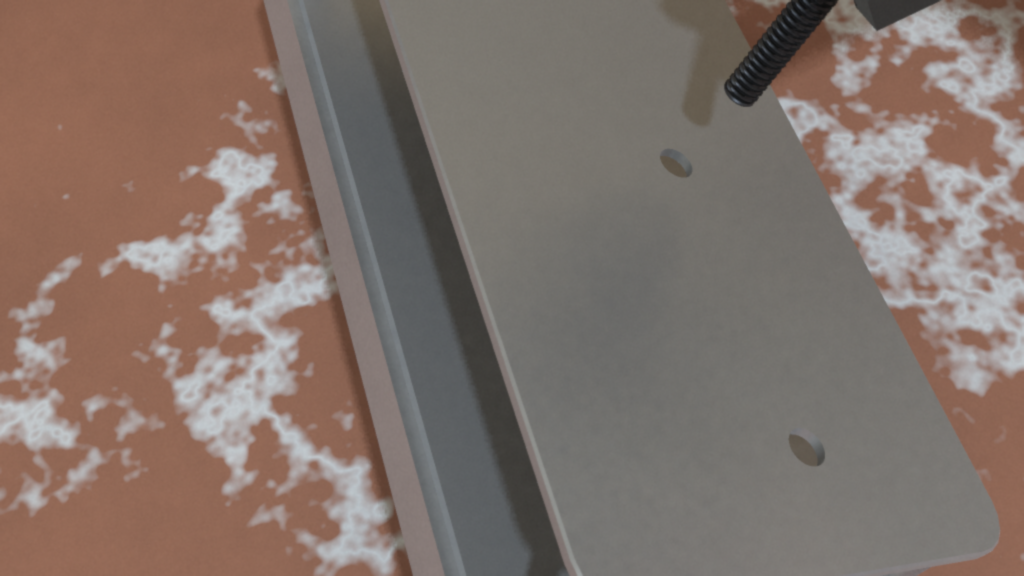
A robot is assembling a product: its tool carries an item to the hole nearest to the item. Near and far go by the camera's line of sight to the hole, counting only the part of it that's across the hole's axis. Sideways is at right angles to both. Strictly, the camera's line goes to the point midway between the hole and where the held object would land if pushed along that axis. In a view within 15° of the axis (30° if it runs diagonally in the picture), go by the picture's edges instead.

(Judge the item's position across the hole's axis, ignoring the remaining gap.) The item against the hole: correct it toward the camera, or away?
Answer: toward the camera
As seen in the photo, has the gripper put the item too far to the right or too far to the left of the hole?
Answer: It has put it too far to the right.
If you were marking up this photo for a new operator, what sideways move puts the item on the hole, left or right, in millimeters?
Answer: Left, 1.0 mm
